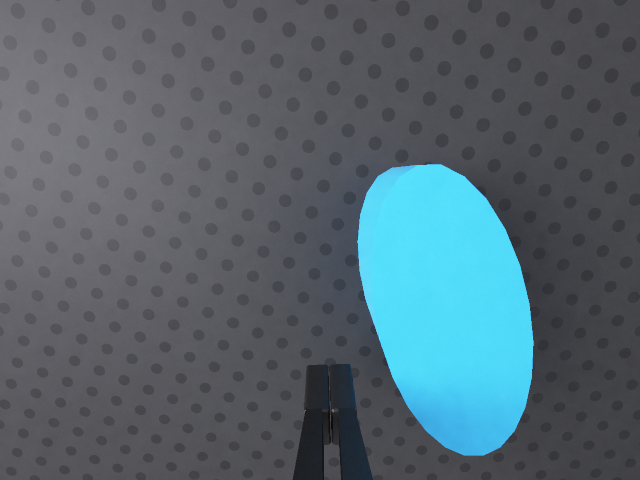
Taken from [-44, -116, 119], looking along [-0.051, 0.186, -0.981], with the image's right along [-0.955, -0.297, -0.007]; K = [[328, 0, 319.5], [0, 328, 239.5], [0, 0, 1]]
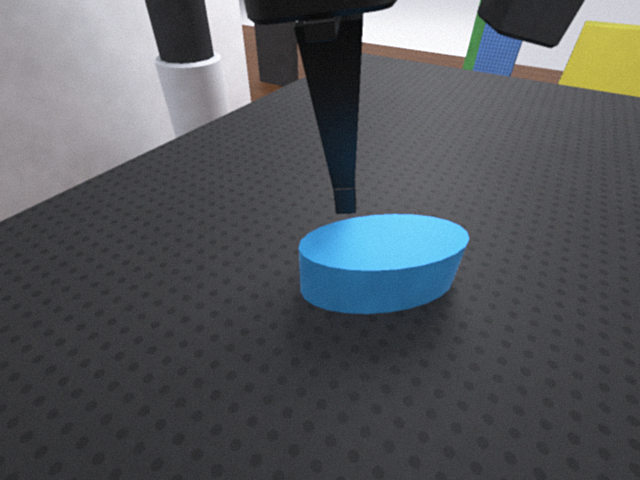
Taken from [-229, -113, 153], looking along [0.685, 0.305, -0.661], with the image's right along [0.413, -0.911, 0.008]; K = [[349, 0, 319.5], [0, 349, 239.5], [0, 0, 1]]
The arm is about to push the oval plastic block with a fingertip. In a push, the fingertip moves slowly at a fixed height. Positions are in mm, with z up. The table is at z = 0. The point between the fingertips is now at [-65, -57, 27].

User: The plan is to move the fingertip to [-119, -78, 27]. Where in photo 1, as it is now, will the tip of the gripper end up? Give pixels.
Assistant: [518, 367]

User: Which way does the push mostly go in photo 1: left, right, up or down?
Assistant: right

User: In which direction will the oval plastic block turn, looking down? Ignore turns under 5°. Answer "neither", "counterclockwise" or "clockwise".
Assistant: counterclockwise

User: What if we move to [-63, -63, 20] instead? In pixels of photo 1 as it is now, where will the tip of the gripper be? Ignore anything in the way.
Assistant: [329, 350]
